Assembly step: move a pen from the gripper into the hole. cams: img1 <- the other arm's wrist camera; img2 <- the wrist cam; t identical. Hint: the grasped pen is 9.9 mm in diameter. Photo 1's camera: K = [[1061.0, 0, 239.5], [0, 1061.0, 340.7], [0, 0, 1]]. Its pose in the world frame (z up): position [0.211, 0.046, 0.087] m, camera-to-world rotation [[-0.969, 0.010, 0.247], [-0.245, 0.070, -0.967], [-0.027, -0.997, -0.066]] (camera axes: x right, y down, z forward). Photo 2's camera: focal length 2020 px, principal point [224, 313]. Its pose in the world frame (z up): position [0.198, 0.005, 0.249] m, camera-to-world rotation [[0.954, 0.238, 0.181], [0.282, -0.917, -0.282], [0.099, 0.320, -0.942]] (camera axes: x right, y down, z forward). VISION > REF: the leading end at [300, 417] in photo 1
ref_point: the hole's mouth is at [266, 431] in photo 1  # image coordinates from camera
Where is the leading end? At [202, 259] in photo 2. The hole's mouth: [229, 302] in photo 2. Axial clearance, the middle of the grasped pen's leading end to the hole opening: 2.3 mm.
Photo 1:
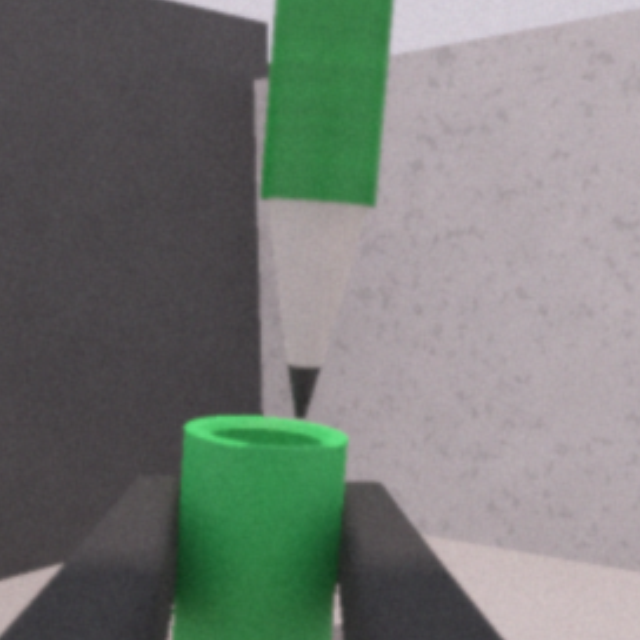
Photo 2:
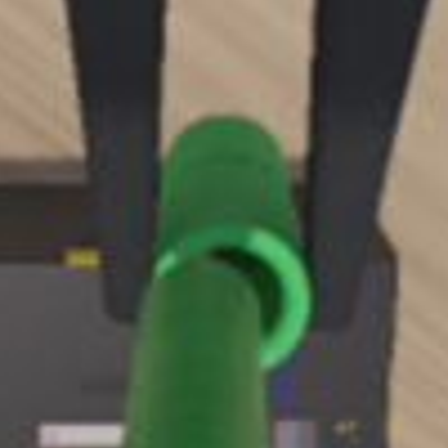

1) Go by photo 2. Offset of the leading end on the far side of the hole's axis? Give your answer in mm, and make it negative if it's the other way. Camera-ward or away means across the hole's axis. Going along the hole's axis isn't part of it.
-4.7
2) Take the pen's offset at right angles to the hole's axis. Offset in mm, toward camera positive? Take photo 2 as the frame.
4.7 mm
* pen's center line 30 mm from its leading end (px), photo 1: [329, 61]
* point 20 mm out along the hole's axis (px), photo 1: [282, 209]
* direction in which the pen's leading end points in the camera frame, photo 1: [-0.08, 0.99, 0.10]
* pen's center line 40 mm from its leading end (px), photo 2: [196, 401]
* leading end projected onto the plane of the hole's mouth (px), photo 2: [202, 252]
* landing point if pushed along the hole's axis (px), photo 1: [298, 444]
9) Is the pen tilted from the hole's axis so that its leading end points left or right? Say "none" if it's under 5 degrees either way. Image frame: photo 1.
none
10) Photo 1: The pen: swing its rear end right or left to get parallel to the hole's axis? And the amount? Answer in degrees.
0 degrees
